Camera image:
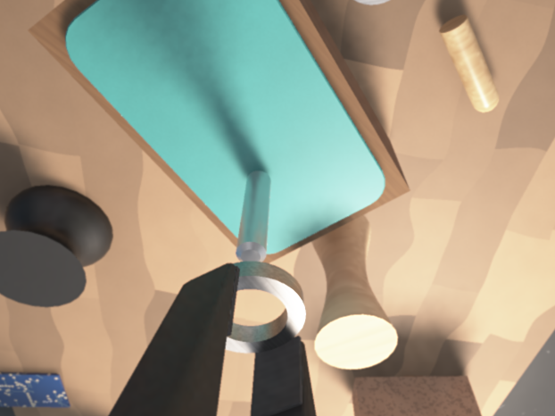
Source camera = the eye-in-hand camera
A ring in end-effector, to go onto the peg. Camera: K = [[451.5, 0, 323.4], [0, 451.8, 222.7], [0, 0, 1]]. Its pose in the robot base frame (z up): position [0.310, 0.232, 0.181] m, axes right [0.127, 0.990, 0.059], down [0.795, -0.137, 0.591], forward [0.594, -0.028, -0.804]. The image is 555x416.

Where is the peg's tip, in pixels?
(250, 257)
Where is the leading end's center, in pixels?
(251, 300)
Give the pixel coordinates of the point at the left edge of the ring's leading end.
(197, 297)
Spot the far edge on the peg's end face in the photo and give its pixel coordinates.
(249, 264)
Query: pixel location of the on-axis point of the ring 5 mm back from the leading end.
(250, 314)
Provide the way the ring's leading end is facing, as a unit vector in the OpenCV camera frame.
[-0.09, -0.57, 0.81]
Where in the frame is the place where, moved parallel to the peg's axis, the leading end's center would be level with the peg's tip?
(253, 273)
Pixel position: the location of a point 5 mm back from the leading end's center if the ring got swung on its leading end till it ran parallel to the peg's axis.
(249, 315)
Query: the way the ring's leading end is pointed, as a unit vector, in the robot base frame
[0.02, -0.04, -1.00]
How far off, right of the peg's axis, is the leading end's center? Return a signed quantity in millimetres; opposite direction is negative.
1.3
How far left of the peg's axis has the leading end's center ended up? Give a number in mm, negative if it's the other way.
-1.3
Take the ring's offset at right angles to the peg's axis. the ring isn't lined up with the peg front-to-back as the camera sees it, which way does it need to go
forward, toward the camera
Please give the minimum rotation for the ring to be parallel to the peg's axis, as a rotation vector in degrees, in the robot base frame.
[2, 1, 0]
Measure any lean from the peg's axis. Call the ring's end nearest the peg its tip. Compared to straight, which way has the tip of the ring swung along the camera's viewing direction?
Away from the camera
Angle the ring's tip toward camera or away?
toward
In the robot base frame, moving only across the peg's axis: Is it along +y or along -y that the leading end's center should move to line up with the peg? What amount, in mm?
+y, 0.5 mm
